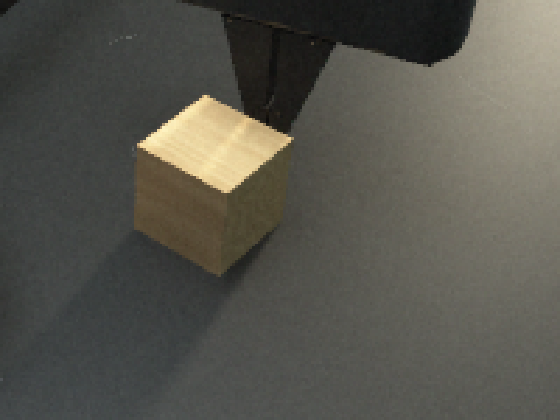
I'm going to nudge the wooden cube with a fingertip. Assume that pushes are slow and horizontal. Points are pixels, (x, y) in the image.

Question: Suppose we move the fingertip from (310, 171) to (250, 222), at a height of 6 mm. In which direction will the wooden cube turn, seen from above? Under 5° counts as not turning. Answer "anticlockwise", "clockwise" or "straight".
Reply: clockwise
